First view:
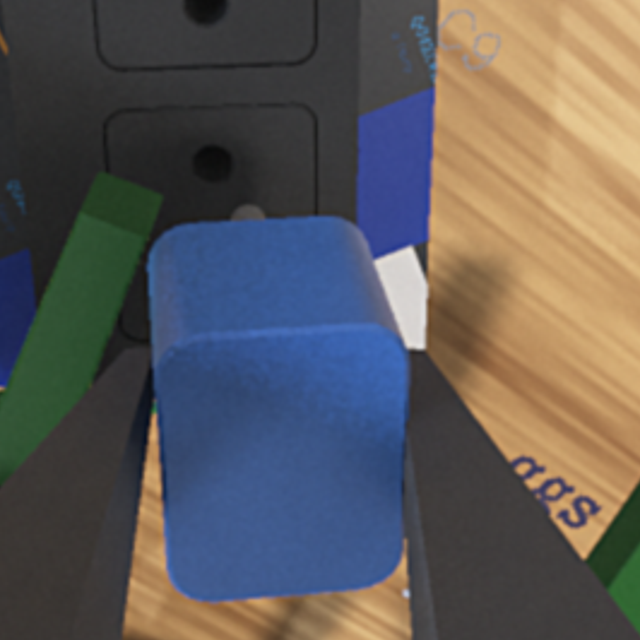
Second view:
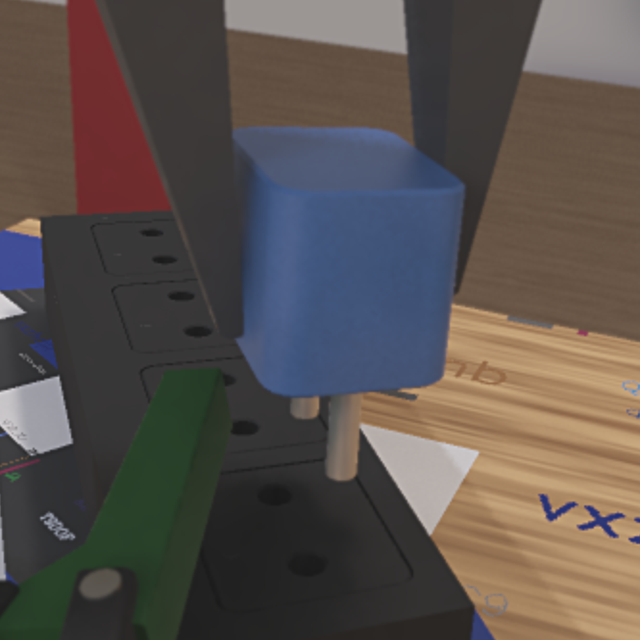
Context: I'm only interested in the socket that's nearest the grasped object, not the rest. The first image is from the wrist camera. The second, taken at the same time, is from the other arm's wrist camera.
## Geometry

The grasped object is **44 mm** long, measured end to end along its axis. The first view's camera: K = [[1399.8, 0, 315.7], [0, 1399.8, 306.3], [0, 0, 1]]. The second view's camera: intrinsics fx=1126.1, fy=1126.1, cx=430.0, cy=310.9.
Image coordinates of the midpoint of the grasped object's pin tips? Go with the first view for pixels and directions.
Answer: (249, 284)

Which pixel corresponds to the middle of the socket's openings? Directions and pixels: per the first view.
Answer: (214, 227)

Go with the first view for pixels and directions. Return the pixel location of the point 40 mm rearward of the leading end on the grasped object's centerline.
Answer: (281, 449)

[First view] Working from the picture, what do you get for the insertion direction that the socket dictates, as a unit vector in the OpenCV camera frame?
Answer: [-0.10, -0.48, 0.87]

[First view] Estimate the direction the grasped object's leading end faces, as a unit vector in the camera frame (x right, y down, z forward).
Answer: [-0.13, -0.46, 0.88]

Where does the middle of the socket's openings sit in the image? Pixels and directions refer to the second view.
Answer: (290, 527)

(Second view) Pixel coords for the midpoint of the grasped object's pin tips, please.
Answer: (321, 443)

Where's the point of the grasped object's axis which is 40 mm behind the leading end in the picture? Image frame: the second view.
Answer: (338, 186)

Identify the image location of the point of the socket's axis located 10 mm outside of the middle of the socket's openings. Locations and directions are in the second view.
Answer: (292, 472)

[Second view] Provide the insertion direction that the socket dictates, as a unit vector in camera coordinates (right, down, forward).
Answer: [-0.08, 0.91, 0.40]

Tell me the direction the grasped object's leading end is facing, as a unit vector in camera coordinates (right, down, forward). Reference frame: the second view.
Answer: [-0.09, 0.92, 0.37]

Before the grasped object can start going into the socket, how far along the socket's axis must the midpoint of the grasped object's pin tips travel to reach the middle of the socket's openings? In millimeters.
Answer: 15 mm

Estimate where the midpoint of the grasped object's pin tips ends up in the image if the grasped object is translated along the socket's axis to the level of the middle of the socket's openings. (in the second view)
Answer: (317, 528)

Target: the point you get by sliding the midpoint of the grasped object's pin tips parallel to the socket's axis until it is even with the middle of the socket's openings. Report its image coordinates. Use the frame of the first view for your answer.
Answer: (243, 234)

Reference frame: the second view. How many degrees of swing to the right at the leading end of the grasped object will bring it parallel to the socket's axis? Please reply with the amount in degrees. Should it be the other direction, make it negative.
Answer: 1.1

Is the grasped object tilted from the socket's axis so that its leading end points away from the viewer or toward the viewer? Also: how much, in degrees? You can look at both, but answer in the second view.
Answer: Toward, 1.9°

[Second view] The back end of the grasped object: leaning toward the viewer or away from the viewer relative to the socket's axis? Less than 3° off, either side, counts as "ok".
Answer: ok

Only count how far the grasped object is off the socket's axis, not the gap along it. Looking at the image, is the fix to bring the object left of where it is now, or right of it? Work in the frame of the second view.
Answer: The fix is to bring it left.

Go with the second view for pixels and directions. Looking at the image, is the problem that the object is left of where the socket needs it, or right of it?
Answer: It's right of it.

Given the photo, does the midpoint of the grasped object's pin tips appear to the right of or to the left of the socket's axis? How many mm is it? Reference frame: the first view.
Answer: Right, 4 mm

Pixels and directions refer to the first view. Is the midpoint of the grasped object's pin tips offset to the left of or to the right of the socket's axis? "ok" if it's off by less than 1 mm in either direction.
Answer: Right

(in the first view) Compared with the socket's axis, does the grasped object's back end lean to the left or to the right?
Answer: Right

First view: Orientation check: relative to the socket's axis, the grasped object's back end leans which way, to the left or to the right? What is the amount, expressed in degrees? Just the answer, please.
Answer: Right, 1.7°

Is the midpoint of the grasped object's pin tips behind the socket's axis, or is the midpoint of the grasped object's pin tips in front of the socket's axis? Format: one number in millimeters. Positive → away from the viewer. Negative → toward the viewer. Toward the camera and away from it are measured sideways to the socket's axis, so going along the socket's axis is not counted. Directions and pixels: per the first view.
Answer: 2

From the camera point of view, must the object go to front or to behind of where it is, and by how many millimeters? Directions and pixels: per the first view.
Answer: To front, 2 mm
